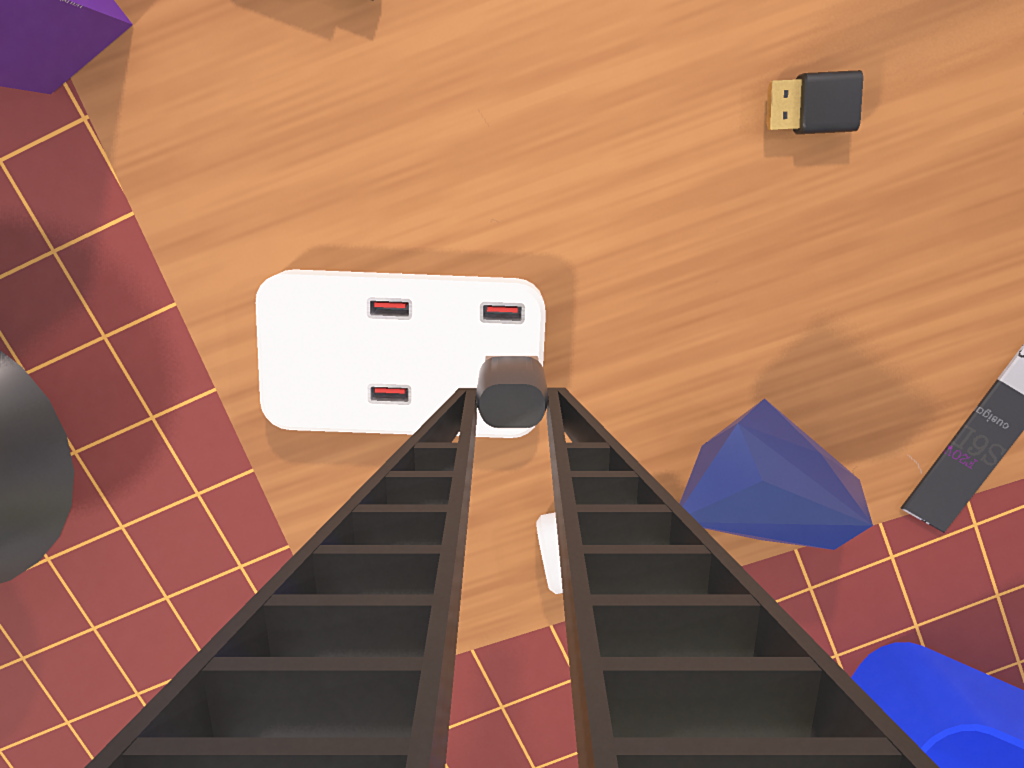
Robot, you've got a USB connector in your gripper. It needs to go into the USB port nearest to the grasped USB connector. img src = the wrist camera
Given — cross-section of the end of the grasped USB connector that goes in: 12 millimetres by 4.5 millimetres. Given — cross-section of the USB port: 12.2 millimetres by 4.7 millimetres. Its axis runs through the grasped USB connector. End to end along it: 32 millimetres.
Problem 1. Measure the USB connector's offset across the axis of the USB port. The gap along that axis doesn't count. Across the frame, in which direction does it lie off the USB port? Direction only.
right

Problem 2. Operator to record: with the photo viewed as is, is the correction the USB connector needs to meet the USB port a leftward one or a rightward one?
Leftward

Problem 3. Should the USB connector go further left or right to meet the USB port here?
left

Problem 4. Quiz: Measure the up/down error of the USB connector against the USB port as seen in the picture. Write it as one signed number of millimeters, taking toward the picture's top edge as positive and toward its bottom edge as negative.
+1.2 mm

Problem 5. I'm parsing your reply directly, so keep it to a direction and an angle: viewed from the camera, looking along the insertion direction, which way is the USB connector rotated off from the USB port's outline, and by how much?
counterclockwise 2°
